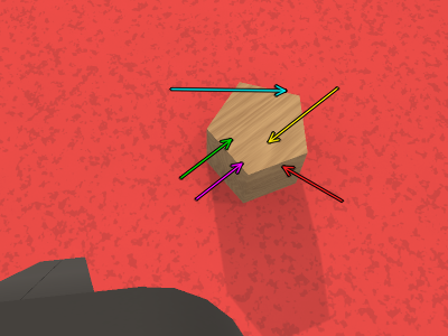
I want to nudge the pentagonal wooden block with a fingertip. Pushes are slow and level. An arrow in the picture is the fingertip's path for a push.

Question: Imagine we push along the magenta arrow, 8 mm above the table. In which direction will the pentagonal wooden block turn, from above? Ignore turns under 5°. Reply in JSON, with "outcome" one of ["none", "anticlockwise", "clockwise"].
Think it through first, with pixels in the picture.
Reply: The push goes from (196, 199) to (241, 163).
In the picture, it goes mostly right.
The center of mass is at (257, 143). Projected to the push's height, it's at (255, 153).
The push's line passes through the center of mass.
Pushing right, through the center of mass, slides it with almost no turn.
Answer: {"outcome": "none"}
